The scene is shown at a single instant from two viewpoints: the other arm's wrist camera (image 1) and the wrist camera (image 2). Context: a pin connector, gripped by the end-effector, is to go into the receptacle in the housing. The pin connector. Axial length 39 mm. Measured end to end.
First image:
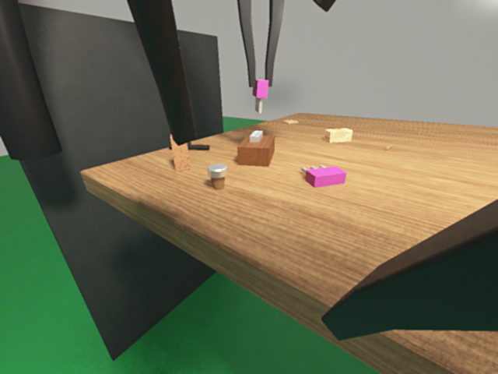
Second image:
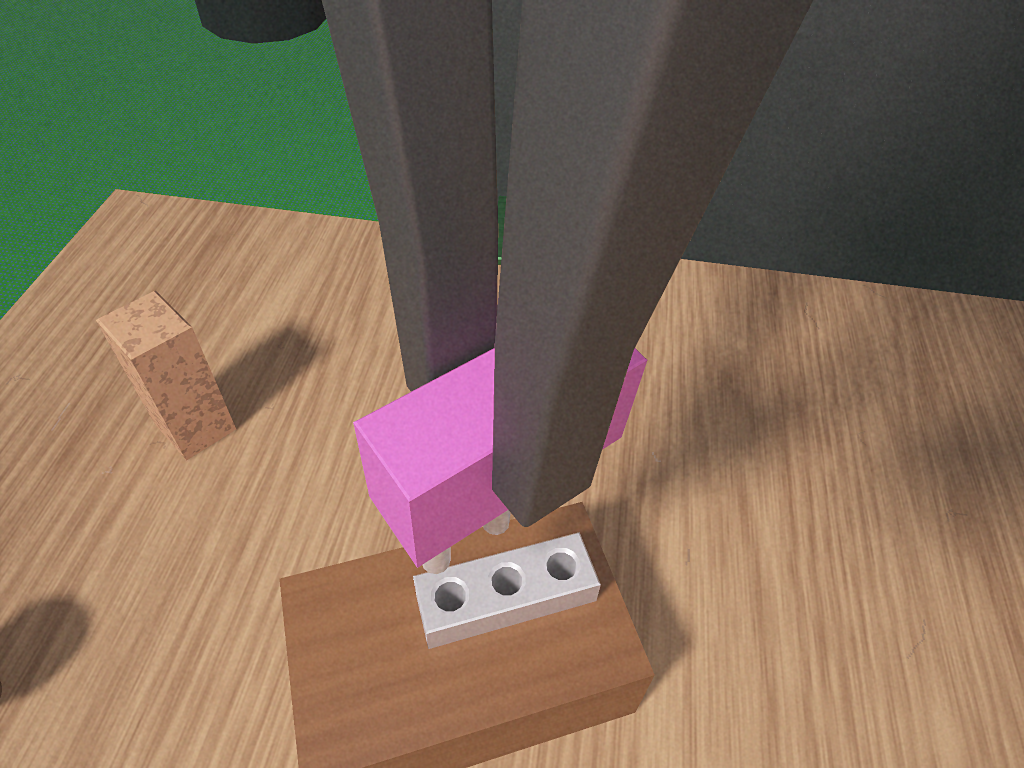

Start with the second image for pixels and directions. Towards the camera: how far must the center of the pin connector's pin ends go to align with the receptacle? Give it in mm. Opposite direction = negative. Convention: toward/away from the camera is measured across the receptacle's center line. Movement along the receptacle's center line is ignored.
-4.0
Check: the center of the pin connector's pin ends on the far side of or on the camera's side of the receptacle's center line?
Camera's side
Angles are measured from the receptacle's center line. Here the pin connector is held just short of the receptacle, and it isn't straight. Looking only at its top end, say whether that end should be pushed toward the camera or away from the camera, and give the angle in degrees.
Away from the camera, 4°
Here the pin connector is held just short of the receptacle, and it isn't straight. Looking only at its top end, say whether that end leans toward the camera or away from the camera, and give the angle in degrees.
Toward the camera, 4°
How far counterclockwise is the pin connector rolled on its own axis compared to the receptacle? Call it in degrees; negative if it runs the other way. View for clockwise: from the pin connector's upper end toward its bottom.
19
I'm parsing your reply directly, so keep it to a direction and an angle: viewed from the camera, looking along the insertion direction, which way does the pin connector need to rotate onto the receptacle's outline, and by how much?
clockwise 19°
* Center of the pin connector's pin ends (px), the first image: (258, 111)
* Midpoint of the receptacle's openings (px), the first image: (256, 133)
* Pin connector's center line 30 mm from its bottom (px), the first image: (259, 87)
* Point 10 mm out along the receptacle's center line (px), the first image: (256, 126)
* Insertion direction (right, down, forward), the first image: [0.02, 0.90, 0.43]
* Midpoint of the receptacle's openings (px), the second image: (506, 579)
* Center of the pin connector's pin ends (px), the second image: (495, 521)
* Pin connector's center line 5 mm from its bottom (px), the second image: (496, 508)
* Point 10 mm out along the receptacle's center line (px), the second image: (508, 556)
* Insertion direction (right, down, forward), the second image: [-0.03, 0.65, 0.76]
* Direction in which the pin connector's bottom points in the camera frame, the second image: [-0.06, 0.59, 0.80]
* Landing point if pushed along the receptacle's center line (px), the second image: (493, 597)
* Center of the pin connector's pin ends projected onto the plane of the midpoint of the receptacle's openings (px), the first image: (258, 133)
